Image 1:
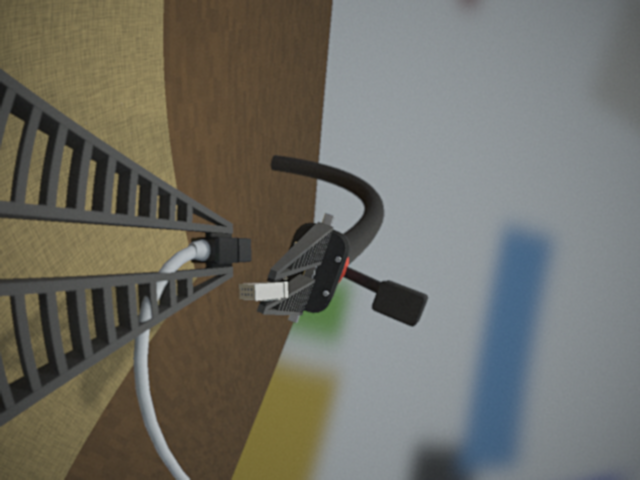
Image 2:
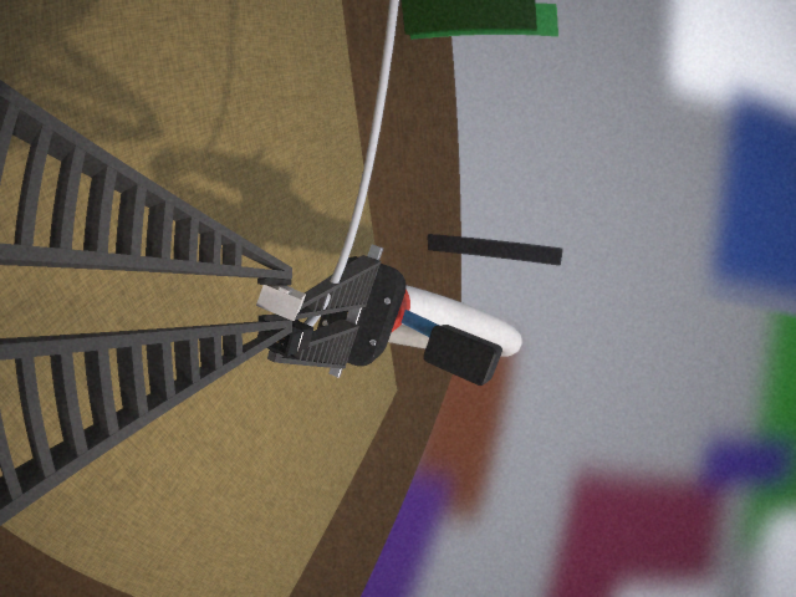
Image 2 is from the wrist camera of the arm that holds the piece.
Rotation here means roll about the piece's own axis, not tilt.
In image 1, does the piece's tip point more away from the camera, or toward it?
Toward
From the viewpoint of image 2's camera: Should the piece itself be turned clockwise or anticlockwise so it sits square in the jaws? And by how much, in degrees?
22° anticlockwise
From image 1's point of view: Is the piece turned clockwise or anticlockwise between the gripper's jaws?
Anticlockwise
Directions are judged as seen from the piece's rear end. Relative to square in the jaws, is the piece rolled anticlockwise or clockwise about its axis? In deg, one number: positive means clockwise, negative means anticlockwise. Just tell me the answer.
22
